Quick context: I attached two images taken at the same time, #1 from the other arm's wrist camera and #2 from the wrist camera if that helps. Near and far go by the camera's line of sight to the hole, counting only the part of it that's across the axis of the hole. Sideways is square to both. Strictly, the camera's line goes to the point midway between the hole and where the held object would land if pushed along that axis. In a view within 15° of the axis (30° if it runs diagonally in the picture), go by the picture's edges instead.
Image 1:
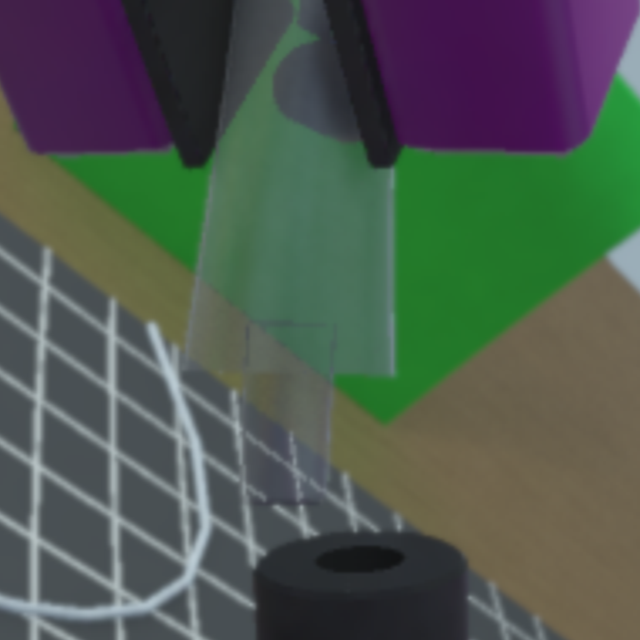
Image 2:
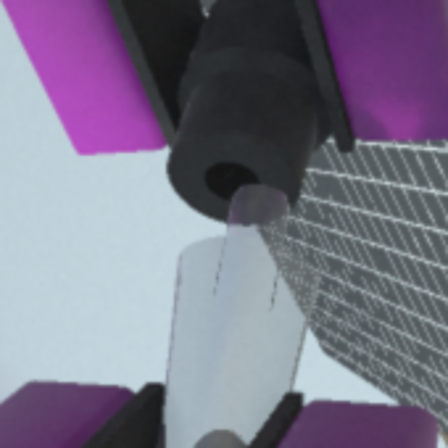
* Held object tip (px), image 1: (282, 502)
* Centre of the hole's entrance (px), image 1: (360, 559)
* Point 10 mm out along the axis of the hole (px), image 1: (357, 403)
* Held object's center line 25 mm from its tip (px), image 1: (309, 99)
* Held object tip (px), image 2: (262, 197)
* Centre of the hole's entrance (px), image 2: (232, 182)
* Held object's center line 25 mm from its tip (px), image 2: (219, 445)
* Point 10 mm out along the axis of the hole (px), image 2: (208, 259)
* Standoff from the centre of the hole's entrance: 4.0 mm
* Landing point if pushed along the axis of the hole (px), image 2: (270, 167)
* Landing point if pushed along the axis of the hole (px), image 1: (285, 564)

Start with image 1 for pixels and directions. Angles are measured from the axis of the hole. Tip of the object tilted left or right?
Left

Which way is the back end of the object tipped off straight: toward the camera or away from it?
The back end is tipped away from the camera.

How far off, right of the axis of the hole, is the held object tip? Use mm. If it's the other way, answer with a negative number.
-4.8

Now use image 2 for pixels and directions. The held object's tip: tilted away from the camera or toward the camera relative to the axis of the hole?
Toward

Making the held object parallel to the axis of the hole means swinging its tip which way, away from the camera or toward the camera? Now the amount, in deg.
Away, 10.4°
